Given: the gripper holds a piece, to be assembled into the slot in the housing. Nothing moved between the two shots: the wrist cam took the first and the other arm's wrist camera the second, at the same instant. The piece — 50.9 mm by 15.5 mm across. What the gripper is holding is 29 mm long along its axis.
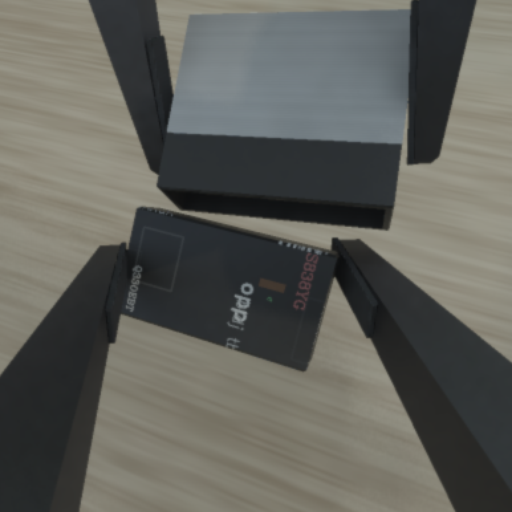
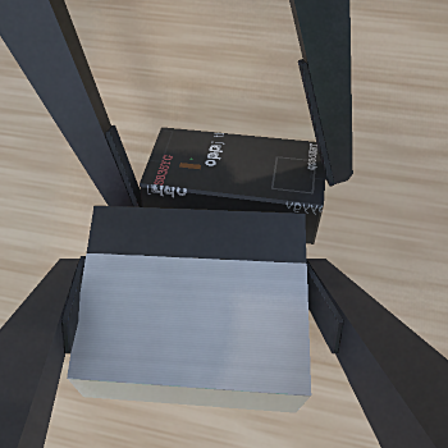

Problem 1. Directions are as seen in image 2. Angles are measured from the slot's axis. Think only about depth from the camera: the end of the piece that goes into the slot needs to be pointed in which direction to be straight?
Away from the camera
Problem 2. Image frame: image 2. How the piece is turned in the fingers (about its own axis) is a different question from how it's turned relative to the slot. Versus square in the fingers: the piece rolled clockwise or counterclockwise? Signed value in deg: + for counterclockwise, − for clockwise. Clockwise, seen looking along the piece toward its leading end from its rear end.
+18.5
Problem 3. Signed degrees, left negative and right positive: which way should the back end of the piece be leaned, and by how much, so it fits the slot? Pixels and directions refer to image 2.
-7.8°
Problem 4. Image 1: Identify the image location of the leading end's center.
(238, 228)
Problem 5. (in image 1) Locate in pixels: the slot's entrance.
(272, 209)
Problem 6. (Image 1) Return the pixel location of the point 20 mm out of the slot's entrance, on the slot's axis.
(260, 288)
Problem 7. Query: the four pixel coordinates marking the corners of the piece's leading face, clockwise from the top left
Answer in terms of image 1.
(140, 206), (160, 207), (338, 251), (334, 254)
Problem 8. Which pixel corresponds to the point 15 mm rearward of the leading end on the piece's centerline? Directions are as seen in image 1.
(225, 285)
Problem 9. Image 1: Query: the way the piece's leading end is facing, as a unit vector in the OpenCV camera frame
[0.22, -0.96, -0.15]
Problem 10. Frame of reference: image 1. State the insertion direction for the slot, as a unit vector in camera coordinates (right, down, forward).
[0.18, -0.97, 0.14]
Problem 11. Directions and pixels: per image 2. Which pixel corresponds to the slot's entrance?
(197, 227)
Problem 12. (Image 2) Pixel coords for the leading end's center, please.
(226, 215)
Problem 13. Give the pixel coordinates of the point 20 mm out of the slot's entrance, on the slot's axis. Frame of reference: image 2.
(200, 168)
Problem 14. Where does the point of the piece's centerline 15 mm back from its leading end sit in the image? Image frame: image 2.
(234, 181)
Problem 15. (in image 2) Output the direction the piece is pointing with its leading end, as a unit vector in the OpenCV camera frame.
[-0.24, 0.75, -0.62]
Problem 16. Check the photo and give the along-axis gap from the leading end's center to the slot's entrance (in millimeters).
5.3
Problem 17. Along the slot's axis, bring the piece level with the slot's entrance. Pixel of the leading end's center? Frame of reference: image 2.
(226, 232)
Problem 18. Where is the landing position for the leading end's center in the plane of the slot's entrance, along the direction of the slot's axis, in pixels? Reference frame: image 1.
(242, 208)
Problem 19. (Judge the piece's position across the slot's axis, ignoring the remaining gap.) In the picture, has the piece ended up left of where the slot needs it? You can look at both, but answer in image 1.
Yes
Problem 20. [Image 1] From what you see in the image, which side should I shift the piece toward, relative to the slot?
The right
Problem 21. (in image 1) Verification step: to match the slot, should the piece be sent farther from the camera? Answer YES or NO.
NO
